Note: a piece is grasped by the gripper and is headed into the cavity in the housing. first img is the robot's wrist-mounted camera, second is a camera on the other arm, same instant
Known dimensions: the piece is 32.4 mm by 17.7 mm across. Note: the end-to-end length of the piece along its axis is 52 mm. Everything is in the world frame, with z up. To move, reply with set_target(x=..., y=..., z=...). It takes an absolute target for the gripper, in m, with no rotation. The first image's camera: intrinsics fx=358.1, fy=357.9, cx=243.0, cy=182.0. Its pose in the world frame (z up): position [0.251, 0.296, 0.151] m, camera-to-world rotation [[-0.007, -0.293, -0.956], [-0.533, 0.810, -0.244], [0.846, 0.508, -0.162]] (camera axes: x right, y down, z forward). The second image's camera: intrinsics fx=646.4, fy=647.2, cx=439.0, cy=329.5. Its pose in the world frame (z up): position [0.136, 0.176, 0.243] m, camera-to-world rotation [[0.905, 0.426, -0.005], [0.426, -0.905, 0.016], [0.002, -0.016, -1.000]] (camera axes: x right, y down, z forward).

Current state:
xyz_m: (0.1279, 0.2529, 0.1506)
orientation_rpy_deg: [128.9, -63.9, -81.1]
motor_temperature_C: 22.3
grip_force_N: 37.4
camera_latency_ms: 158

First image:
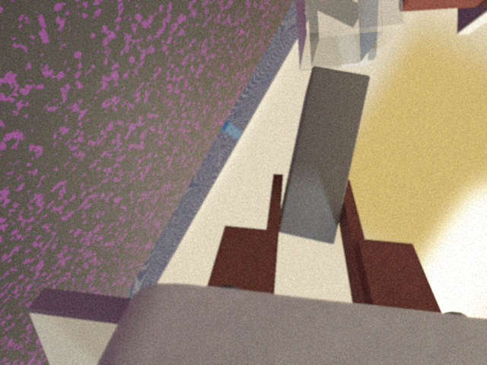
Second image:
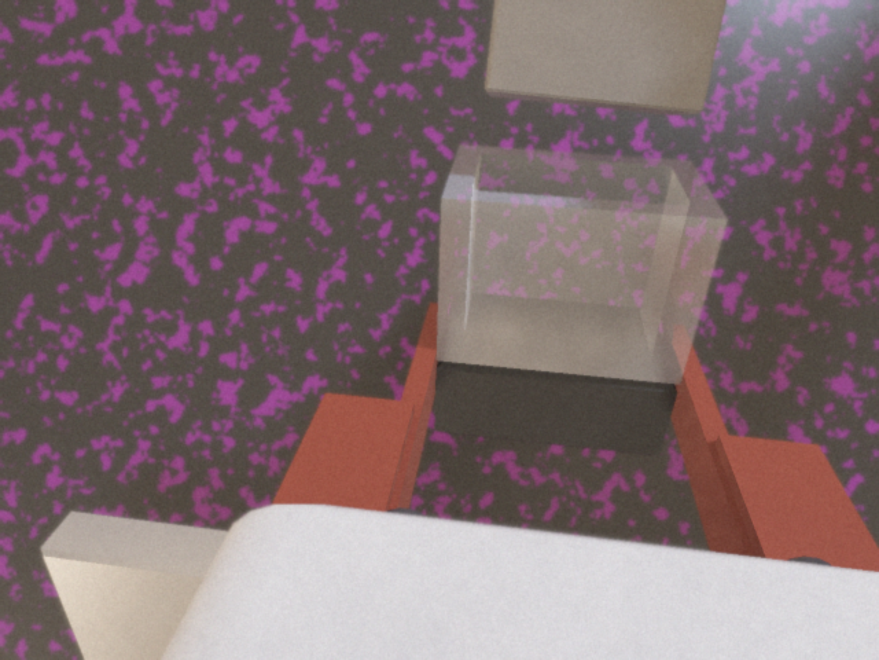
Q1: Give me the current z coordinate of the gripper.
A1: 0.1506 m

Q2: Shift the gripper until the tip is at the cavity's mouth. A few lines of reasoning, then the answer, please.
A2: Now at (0.1279, 0.2529, 0.1506)
Move by (0.0039, -0.0103, -0.0032)
x: 0.1279 + 0.0039 = 0.1318
y: 0.2529 - 0.0103 = 0.2426
z: 0.1506 - 0.0032 = 0.1474
So: set_target(x=0.1318, y=0.2426, z=0.1474)
